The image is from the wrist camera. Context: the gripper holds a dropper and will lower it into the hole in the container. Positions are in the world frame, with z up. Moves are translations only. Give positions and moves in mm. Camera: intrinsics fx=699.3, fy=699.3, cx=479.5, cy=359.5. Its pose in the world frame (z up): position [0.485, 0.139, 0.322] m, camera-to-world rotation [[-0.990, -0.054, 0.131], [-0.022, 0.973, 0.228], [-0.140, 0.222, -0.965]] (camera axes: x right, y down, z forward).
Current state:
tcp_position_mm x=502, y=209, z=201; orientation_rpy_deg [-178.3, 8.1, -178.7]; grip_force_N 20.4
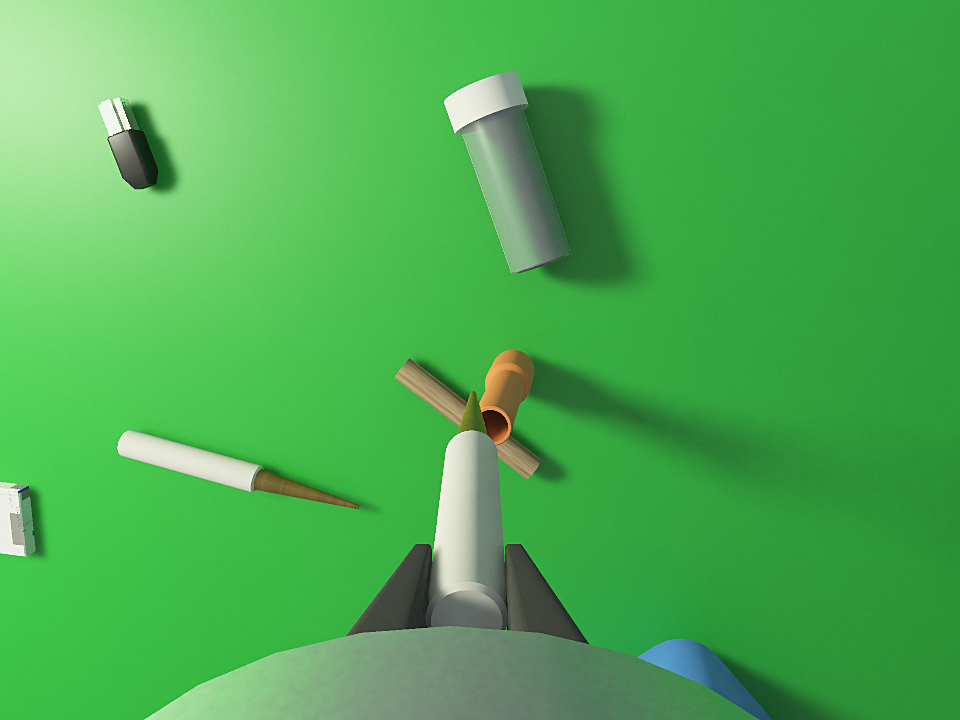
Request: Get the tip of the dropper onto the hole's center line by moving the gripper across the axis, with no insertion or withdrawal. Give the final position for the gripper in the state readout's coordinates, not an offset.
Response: x=496, y=223, z=201
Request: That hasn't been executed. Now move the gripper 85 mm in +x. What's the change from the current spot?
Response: x=85, y=0, z=0
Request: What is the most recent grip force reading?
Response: 20.4 N
